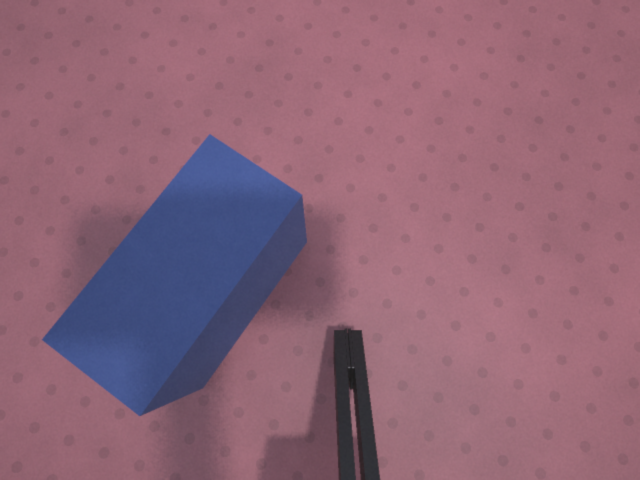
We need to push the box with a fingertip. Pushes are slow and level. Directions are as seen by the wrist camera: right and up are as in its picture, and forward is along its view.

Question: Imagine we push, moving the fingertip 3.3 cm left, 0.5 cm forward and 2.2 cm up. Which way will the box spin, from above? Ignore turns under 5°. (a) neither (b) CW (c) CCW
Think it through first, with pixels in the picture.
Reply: The push goes from (347, 339) to (251, 271).
In the picture, it goes mostly left.
The center of mass is at (206, 279). Projected to the push's height, it's at (221, 287).
The push's line passes above the center of mass.
Pushing left, above the center of mass, turns it counterclockwise.
Answer: c
